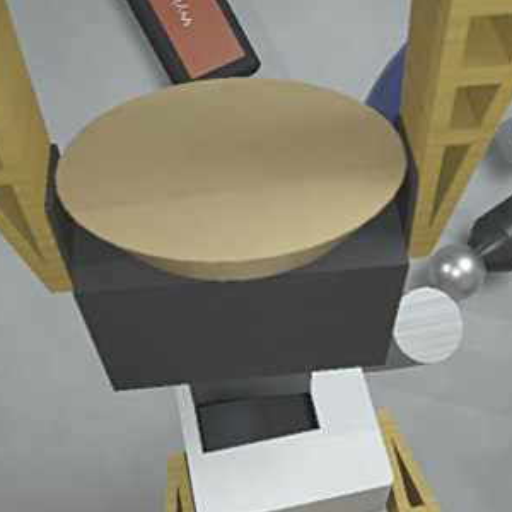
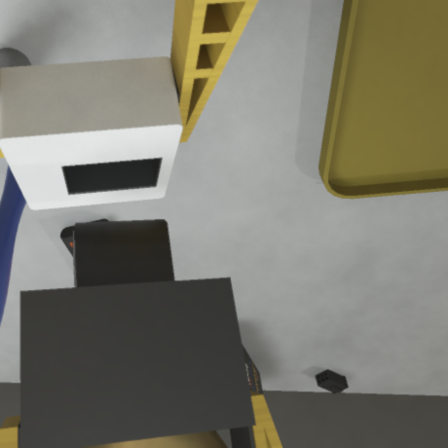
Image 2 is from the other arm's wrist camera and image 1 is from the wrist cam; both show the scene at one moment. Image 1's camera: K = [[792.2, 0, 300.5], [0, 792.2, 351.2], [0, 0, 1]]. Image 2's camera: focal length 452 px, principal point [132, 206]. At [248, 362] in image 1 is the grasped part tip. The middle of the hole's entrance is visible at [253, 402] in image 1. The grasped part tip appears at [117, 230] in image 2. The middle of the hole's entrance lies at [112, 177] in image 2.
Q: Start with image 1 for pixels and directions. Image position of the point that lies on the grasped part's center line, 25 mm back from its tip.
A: [244, 308]

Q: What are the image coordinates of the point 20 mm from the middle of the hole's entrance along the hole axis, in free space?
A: [249, 367]

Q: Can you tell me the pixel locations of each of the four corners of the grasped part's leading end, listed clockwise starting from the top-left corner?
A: [191, 334], [298, 324], [307, 391], [196, 403]

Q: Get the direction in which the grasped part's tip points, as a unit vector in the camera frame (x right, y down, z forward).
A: [-0.02, 0.48, 0.88]

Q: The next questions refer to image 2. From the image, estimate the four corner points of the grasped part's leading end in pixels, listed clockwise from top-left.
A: [75, 222], [164, 218], [153, 237], [74, 241]

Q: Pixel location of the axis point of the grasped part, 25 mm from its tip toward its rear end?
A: [124, 310]

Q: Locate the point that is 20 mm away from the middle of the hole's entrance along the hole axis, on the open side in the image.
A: [118, 235]

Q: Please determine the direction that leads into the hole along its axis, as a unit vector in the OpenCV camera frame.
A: [-0.11, -0.93, 0.36]

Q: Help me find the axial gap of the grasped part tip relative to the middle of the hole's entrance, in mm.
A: 17.5 mm

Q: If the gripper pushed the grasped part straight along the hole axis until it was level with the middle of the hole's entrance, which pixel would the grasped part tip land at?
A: [111, 180]

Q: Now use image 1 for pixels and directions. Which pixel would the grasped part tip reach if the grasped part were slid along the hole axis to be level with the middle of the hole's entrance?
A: [252, 393]

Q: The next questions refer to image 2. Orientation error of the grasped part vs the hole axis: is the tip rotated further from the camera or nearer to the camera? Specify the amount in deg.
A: 0°

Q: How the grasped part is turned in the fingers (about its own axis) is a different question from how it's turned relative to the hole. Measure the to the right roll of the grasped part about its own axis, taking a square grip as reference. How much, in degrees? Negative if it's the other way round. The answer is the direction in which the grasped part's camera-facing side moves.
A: 0

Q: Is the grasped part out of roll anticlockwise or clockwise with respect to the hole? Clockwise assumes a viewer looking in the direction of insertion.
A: clockwise

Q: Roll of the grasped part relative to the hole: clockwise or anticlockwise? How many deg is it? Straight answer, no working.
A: clockwise, 6°

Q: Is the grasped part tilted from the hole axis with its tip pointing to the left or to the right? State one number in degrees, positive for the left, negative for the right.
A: -1

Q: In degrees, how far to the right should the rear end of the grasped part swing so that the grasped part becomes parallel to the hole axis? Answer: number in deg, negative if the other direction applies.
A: +1
